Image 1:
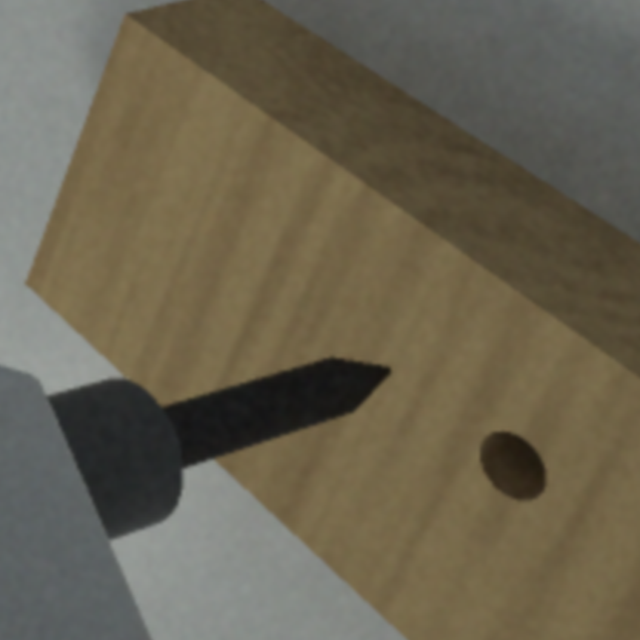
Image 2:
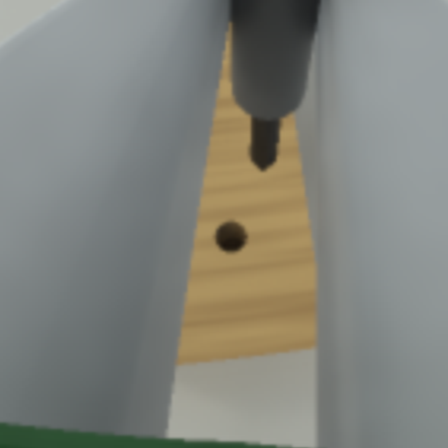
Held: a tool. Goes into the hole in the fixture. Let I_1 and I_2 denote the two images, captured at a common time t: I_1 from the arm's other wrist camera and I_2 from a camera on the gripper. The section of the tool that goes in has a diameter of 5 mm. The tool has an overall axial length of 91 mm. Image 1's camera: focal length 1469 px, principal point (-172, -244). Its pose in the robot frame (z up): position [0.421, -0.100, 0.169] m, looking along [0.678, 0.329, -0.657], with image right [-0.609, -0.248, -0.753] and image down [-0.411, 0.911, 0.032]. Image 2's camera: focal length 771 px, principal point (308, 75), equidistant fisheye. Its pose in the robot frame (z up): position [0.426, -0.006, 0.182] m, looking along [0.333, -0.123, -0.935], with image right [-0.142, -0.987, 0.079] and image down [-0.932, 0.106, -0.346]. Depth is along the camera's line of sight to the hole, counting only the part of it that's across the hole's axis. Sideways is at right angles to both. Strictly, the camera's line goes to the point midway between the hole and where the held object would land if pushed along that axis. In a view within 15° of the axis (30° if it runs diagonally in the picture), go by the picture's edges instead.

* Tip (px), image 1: (388, 370)

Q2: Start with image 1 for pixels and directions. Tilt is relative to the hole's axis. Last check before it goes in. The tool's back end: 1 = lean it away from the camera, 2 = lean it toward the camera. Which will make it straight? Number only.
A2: 2

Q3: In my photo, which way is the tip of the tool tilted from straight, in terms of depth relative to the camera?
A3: Toward the camera

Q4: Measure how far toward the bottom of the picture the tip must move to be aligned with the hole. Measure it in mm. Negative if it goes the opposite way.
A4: 12
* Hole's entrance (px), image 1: (512, 465)
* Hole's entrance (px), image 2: (231, 237)
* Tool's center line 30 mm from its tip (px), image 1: (172, 437)
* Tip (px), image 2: (262, 170)
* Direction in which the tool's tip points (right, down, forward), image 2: [-0.08, 0.47, 0.88]
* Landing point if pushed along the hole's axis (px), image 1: (447, 334)
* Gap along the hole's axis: 12 mm
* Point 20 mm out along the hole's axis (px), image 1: (412, 543)
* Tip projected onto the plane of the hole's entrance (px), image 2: (261, 183)

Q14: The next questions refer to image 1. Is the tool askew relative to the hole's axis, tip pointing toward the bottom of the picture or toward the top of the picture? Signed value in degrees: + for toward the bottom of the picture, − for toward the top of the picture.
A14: 8

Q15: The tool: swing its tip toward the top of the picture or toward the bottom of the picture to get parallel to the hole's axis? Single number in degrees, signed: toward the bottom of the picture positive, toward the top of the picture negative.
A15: -8
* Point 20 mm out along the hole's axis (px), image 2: (229, 221)
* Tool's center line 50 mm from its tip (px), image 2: (272, 34)
